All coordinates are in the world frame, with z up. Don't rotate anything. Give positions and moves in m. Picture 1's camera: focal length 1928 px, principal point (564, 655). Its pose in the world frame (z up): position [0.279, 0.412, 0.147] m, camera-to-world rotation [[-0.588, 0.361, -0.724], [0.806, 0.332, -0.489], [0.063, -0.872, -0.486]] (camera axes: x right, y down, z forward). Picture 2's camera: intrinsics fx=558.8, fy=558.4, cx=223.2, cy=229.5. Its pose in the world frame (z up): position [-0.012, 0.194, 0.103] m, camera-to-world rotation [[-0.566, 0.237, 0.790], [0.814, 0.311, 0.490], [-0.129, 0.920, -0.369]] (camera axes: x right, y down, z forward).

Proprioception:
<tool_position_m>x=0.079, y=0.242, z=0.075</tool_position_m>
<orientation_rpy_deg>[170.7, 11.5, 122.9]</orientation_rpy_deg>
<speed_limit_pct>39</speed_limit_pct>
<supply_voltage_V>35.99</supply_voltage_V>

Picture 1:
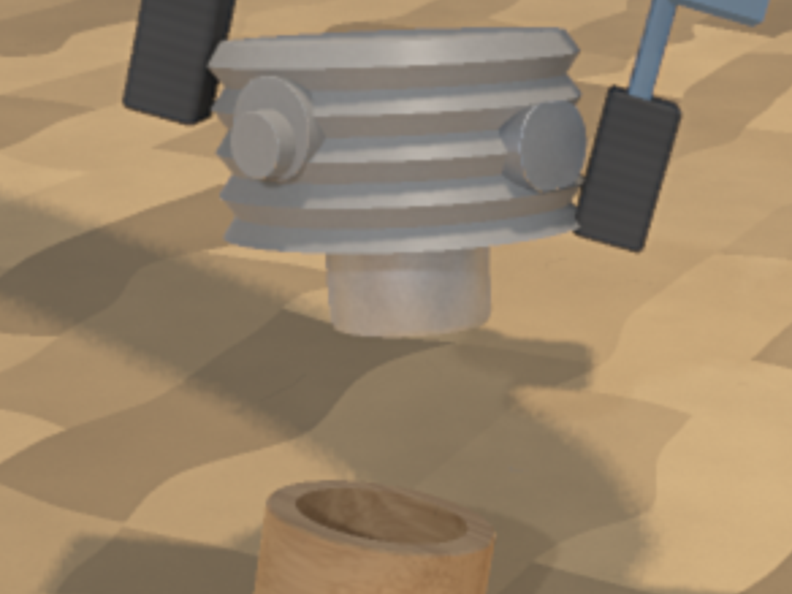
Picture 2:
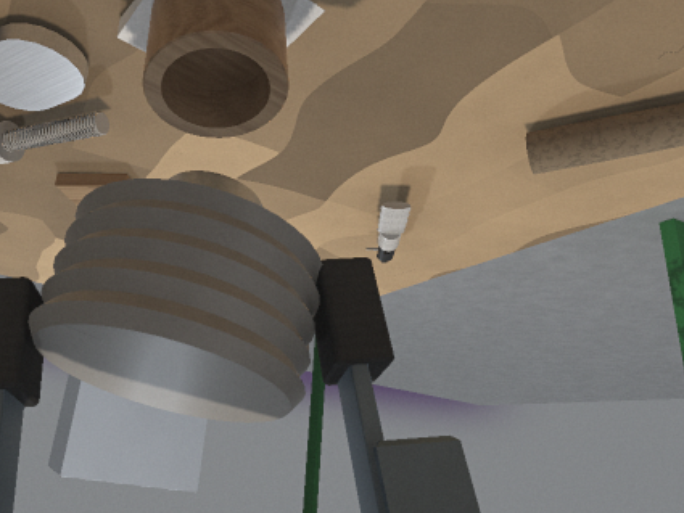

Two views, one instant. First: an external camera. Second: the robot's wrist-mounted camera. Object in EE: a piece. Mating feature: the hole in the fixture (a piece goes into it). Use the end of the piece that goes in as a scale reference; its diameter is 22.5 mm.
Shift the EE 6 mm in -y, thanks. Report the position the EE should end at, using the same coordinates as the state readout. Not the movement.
x=0.079, y=0.236, z=0.075
